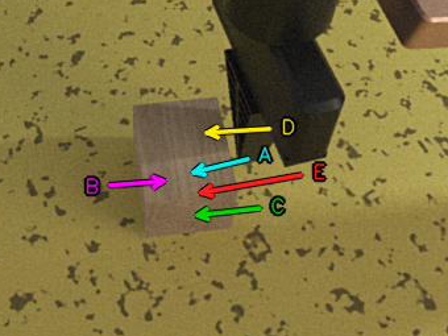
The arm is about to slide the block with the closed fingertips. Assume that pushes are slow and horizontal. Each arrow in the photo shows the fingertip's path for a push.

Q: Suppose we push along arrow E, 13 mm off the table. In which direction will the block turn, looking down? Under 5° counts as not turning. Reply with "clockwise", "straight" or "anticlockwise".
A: clockwise
